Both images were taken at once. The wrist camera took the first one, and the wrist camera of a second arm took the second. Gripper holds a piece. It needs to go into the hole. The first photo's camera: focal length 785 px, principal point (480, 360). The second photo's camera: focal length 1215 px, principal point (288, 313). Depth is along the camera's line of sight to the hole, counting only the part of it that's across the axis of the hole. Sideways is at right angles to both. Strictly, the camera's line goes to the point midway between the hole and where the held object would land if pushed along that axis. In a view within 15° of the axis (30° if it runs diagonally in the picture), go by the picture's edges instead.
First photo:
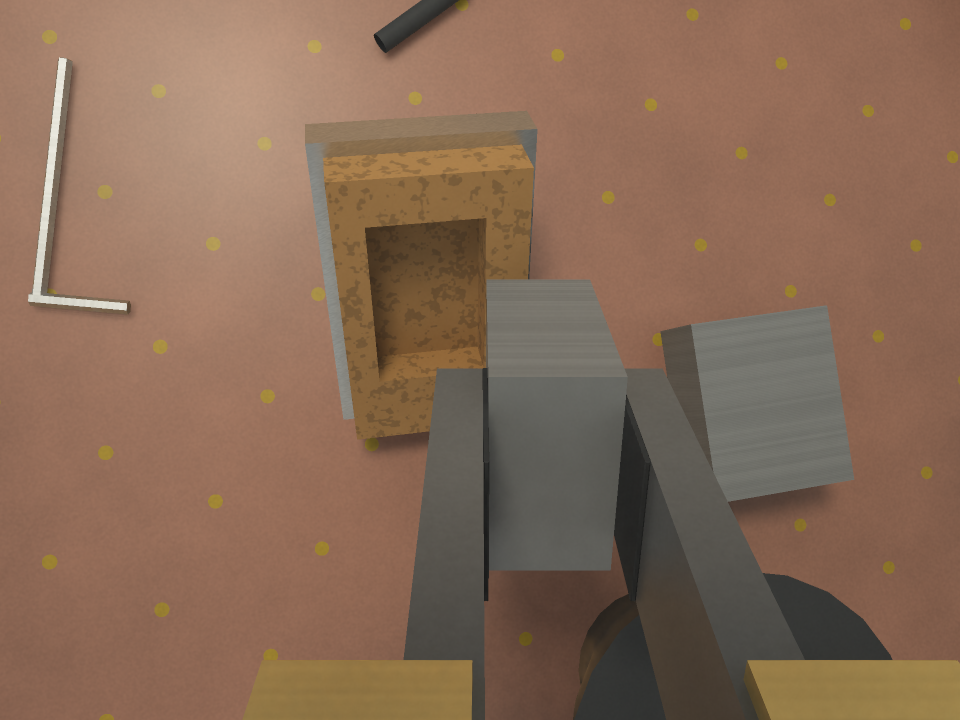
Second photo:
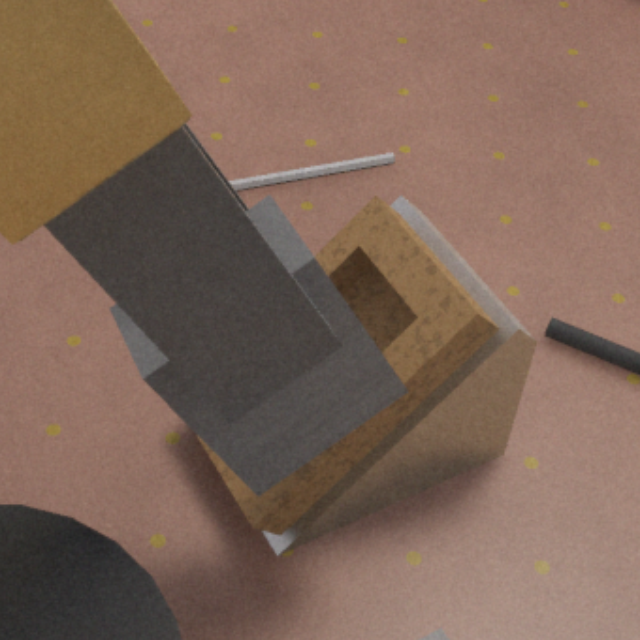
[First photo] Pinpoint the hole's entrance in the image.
(429, 305)
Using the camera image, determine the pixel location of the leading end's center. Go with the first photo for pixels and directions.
(535, 361)
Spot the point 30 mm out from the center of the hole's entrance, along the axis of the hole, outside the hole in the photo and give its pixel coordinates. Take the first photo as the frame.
(452, 409)
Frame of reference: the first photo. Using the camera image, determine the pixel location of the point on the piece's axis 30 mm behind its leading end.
(548, 445)
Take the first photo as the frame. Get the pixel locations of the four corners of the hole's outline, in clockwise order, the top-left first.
(364, 227), (486, 218), (484, 370), (379, 381)
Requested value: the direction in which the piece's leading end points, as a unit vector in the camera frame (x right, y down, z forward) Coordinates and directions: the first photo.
[0.00, -0.42, 0.91]
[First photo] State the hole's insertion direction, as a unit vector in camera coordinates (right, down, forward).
[-0.17, -0.62, 0.77]
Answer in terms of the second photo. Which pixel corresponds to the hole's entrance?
(323, 343)
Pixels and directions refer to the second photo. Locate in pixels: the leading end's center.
(312, 410)
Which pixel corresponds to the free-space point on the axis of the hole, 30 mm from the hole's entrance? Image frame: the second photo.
(236, 295)
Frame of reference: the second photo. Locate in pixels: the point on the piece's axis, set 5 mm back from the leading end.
(300, 396)
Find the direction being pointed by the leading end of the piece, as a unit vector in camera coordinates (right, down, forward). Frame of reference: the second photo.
[0.43, 0.56, 0.70]
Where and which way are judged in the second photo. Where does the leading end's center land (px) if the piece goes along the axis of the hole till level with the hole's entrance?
(350, 427)
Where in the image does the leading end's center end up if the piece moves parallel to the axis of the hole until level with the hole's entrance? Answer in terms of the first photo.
(520, 319)
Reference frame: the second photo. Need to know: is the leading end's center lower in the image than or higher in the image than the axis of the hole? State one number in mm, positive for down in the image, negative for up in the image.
12.2
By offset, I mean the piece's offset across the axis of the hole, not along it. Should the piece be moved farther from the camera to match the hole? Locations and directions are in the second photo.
Yes
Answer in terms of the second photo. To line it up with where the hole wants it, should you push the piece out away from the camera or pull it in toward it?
Push out
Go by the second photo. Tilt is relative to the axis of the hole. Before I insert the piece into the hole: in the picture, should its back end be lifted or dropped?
Dropped
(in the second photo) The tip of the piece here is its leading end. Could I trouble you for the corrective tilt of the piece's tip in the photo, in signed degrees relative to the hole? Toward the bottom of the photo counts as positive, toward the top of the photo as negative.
-17°
